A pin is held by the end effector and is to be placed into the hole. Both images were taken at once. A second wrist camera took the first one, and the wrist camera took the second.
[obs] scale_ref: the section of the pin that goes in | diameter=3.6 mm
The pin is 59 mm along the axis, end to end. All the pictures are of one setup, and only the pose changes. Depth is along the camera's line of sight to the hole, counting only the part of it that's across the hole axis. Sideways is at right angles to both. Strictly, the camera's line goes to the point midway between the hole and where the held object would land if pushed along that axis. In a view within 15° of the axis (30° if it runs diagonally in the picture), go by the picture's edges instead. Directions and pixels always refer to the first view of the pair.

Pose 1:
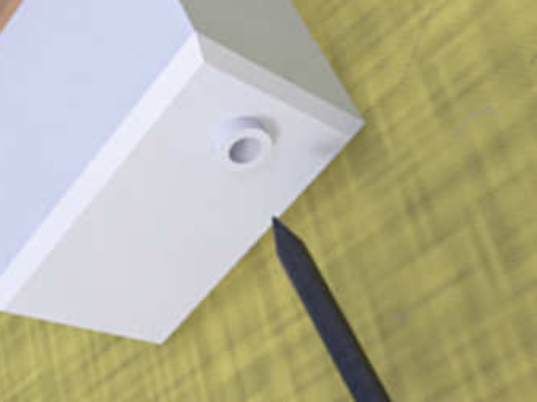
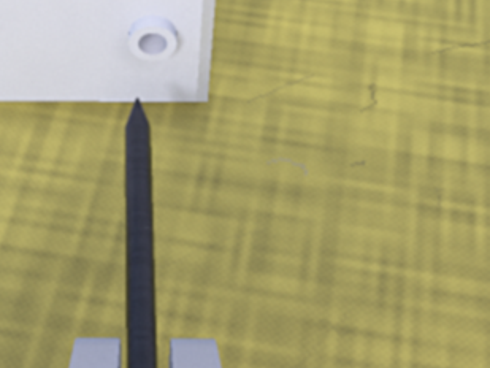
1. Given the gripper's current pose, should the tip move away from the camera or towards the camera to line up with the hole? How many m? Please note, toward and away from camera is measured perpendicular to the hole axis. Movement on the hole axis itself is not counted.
0.003 m towards

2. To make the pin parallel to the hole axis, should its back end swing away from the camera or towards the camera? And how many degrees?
0.7° away
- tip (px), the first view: [273, 217]

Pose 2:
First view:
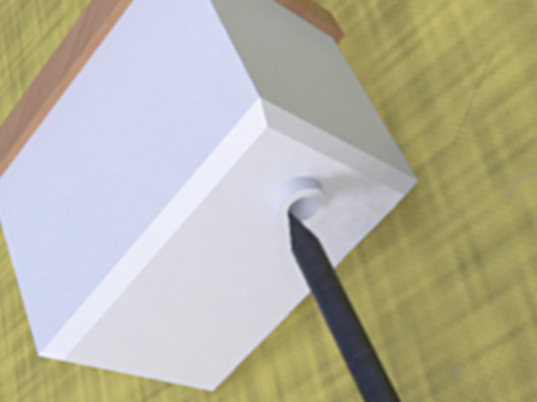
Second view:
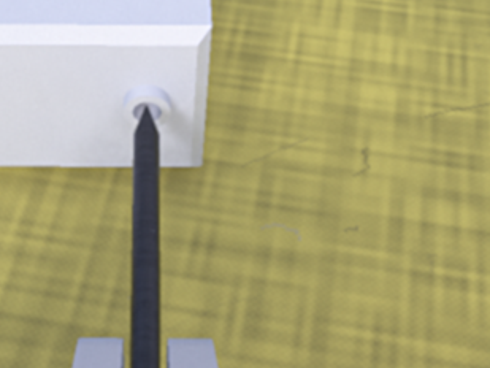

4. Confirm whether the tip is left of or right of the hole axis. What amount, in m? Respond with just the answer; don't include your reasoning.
0.002 m left

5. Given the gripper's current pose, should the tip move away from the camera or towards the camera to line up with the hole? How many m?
0.003 m away

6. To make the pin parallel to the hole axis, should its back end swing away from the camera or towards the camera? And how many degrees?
0.0°
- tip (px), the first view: [289, 213]

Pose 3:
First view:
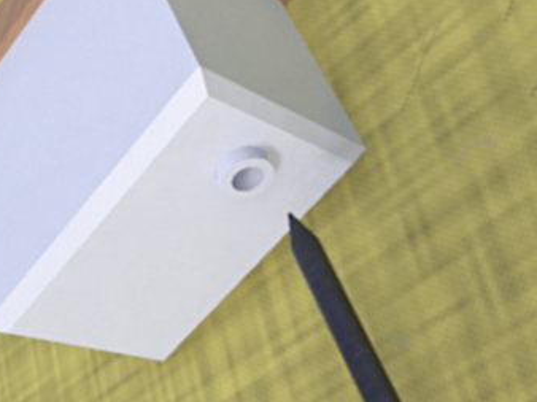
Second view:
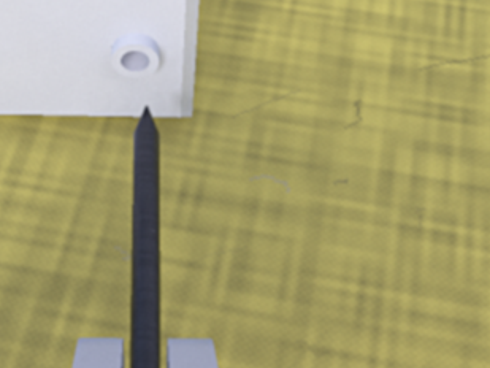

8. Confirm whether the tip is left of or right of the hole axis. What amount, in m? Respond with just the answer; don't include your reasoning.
0.003 m right

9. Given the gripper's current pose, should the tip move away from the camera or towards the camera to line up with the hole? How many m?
0.001 m towards

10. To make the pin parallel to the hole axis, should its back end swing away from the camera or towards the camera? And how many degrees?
2.9° away
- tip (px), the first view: [289, 213]

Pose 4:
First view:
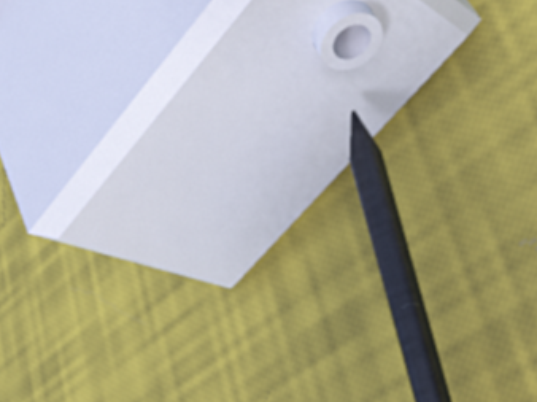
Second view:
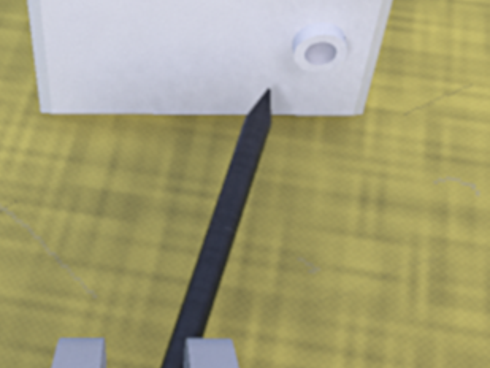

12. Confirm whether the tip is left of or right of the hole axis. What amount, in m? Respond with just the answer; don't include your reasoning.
0.004 m left

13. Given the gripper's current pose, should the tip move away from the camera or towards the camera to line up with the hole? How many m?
0.008 m towards

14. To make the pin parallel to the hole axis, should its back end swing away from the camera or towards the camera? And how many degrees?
11.7° towards
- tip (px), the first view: [353, 111]

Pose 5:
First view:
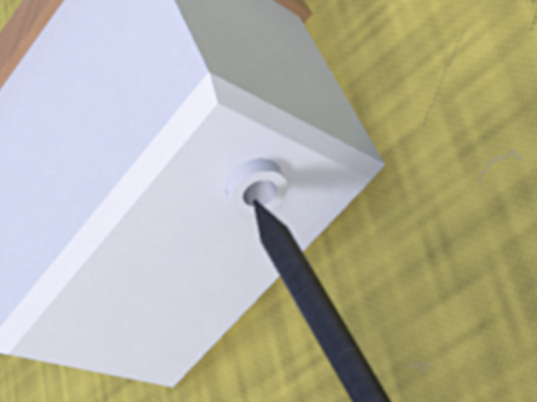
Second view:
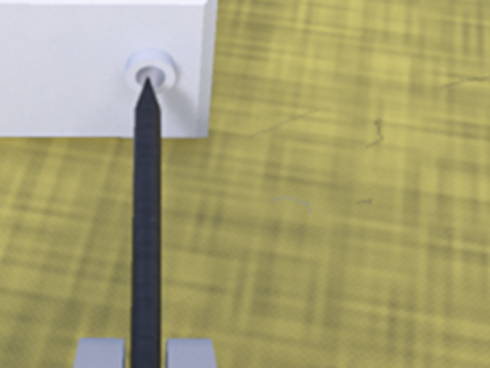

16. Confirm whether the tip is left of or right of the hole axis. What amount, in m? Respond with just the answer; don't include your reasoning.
0.001 m left

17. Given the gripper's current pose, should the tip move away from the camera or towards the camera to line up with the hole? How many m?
0.001 m away

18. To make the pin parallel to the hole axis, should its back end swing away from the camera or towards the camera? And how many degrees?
6.7° towards
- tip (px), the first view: [254, 200]

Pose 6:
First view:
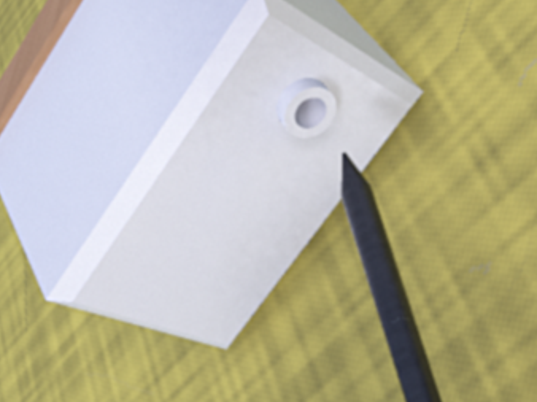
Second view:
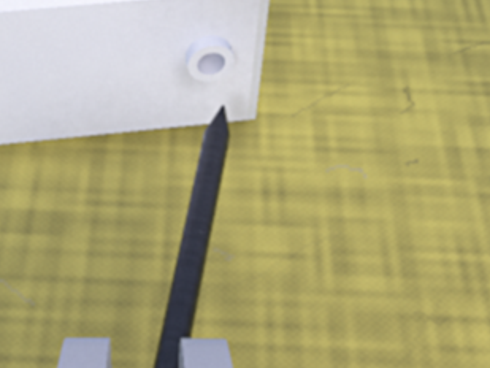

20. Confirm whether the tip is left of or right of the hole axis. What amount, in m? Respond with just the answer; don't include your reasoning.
0.000 m

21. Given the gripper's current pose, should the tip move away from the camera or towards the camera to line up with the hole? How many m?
0.000 m

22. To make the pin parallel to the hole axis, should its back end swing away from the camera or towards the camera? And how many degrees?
8.9° towards
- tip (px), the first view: [344, 153]
